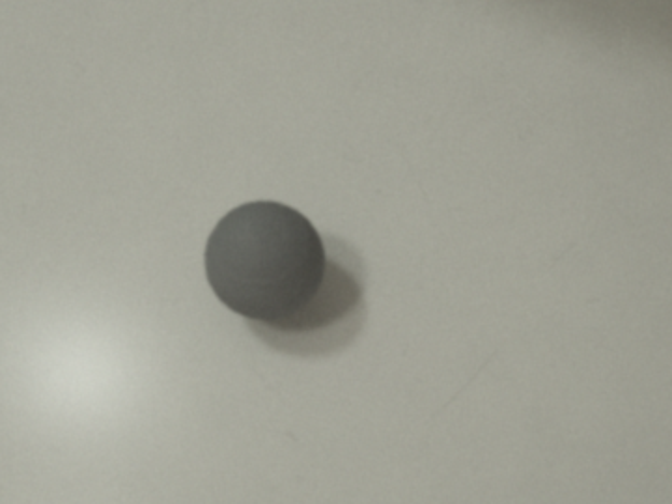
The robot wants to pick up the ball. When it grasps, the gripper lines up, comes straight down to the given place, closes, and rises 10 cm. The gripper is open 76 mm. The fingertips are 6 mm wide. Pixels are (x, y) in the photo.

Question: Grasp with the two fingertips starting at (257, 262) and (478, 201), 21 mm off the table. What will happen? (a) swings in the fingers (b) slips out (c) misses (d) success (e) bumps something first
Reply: e
